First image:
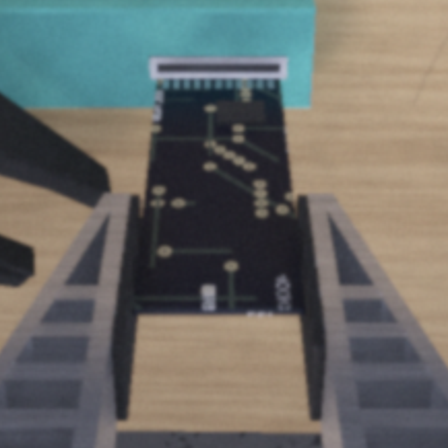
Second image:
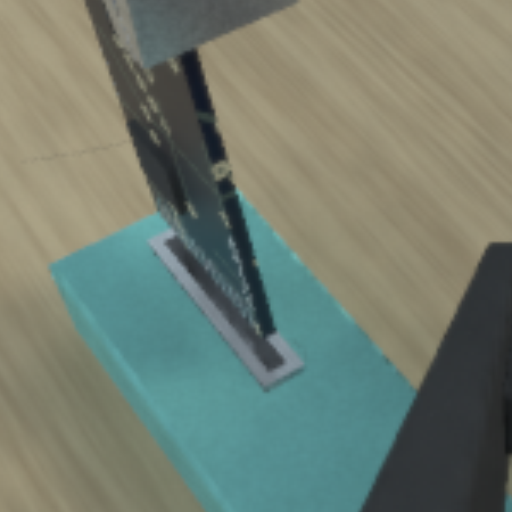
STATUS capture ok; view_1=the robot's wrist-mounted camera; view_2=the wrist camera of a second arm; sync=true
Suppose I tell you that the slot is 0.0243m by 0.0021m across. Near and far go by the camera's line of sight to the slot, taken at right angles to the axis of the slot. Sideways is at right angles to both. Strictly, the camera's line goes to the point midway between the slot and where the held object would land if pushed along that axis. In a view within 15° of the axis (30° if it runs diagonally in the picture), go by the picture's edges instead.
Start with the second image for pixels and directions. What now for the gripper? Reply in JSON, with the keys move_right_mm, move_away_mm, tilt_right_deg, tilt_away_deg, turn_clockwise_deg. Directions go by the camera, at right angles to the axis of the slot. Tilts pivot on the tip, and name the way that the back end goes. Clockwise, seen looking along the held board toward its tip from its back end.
{"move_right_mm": -0.2, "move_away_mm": -0.1, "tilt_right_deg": 0, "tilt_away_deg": 0, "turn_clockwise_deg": 0}
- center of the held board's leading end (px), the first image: [218, 81]
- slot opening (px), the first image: [218, 68]
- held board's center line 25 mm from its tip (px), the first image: [218, 156]
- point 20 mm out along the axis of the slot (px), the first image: [218, 124]
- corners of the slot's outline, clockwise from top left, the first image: [156, 63], [280, 63], [280, 72], [157, 73]
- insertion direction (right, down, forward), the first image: [0.00, -0.48, 0.88]
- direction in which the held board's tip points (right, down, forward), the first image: [0.00, -0.48, 0.88]
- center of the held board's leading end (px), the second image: [215, 270]
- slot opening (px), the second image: [222, 299]
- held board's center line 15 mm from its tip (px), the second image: [183, 170]
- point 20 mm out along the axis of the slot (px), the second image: [181, 169]
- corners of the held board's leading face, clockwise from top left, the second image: [157, 212], [170, 206], [277, 333], [263, 341]
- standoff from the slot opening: 4.7 mm
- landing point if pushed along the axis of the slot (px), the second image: [224, 298]
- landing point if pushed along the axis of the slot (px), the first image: [218, 69]
